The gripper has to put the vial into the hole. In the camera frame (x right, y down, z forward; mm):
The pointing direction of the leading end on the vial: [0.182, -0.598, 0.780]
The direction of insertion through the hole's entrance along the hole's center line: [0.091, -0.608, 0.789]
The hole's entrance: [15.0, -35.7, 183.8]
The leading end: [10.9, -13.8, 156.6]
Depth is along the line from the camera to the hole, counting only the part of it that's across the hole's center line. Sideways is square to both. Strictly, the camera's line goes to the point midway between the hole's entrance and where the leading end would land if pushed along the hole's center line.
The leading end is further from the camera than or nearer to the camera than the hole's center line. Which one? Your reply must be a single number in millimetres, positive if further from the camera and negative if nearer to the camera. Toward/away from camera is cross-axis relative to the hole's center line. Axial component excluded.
0.7

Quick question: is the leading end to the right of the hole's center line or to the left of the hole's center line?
left

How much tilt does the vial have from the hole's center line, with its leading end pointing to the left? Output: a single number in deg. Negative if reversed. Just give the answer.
-5
